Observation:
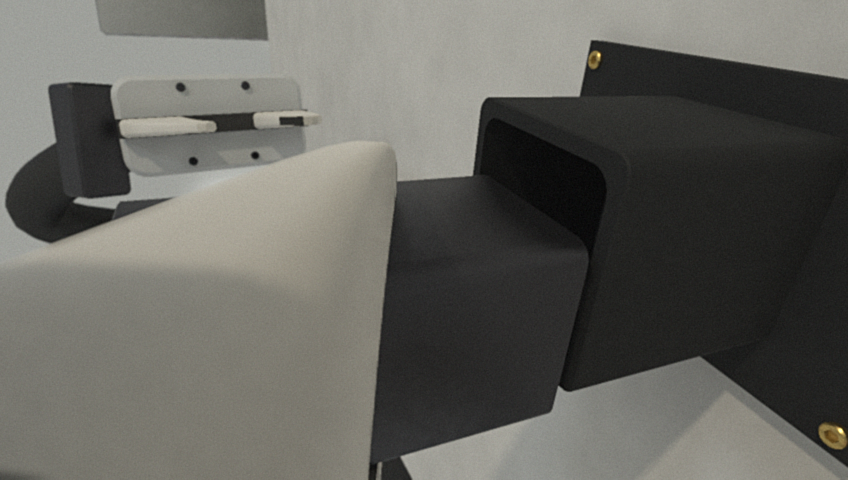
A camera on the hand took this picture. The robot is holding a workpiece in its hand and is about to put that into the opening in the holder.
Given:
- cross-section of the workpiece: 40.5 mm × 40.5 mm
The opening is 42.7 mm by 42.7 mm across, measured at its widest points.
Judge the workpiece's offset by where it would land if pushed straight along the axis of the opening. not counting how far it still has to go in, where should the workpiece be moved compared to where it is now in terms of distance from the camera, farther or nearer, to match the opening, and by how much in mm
nearer, 4 mm
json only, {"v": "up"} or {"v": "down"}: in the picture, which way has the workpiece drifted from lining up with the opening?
{"v": "down"}
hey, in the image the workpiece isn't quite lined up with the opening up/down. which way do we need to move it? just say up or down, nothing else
up
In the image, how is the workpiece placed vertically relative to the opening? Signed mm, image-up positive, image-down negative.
-11 mm
